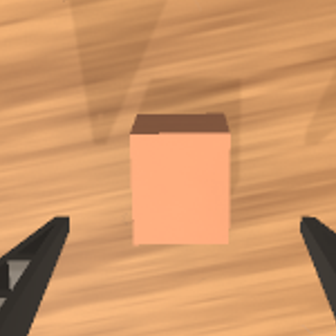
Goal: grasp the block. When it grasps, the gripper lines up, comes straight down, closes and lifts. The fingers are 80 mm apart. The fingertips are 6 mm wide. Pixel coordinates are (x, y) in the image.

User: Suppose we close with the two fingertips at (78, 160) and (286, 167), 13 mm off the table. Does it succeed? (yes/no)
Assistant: yes
